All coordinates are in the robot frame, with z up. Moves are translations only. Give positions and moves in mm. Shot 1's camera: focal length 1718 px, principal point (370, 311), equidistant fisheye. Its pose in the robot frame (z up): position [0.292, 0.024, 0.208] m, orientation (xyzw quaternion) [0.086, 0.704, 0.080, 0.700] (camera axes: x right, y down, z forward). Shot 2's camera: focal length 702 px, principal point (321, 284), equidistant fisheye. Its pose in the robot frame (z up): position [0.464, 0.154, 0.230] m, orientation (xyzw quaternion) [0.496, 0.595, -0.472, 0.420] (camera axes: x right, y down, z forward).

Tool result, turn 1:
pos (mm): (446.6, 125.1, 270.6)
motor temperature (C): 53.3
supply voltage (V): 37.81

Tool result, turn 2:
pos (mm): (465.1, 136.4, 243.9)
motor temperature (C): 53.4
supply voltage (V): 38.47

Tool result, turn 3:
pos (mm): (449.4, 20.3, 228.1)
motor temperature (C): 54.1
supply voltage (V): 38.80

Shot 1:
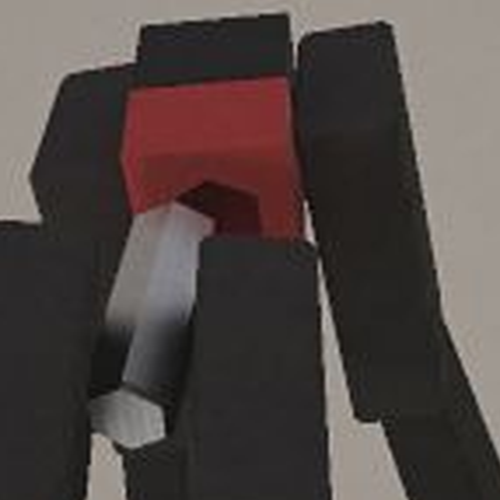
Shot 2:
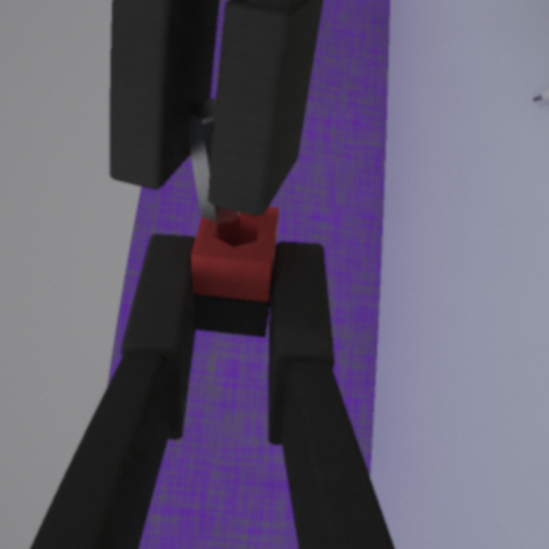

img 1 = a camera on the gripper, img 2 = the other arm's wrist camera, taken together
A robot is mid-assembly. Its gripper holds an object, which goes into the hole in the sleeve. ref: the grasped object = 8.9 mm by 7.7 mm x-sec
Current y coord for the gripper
20.3 mm

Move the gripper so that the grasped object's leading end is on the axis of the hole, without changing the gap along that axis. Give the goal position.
(450.3, 21.9, 225.0)

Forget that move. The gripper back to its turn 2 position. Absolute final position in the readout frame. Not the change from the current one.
(465.1, 136.4, 243.9)
